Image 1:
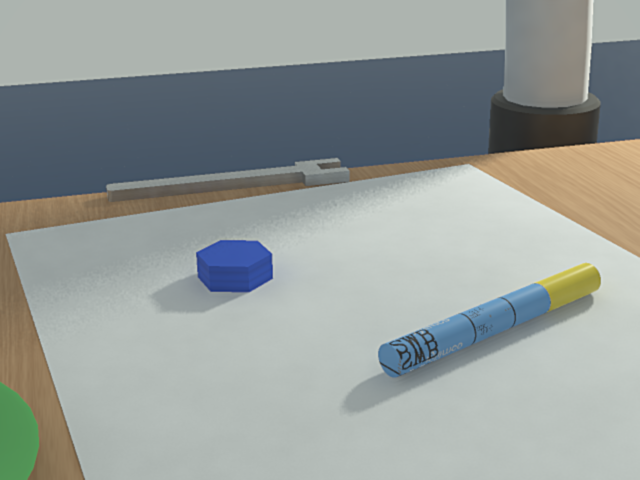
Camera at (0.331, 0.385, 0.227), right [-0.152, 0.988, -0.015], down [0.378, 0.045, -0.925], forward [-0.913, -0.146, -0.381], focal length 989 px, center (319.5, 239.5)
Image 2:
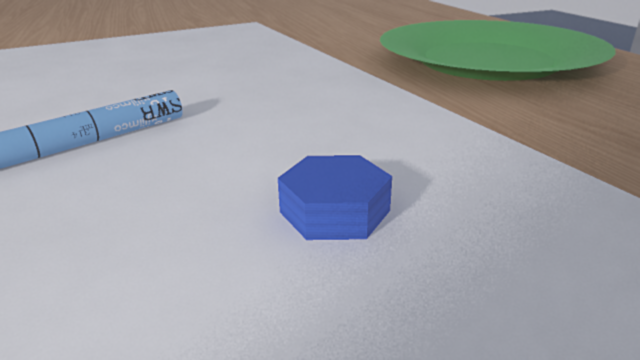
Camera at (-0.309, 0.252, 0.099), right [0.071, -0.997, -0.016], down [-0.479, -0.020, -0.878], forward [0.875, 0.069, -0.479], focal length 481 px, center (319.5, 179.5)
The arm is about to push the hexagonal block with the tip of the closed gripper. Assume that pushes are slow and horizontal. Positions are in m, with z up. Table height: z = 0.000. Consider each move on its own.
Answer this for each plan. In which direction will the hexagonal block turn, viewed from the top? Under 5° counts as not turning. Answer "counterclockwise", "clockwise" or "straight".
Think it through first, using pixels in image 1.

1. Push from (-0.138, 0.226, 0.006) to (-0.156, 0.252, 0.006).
Center of mass: (234, 265)
Path: (167, 276) to (222, 266)
Looking along the push, its line passes 0.006 m left of the center of mass.
Pushing on the left turns it clockwise.
Answer: clockwise

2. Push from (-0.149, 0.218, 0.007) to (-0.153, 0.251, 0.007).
Center of mass: (234, 265)
Path: (160, 266) to (219, 266)
The line of the push goes through the center of mass.
That leaves almost no lever to turn it.
Answer: straight

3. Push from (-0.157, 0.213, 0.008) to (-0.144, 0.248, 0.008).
Center of mass: (234, 265)
Path: (154, 258) to (209, 271)
Looking along the push, its line passes 0.013 m right of the center of mass.
Pushing on the right turns it counterclockwise.
Answer: counterclockwise
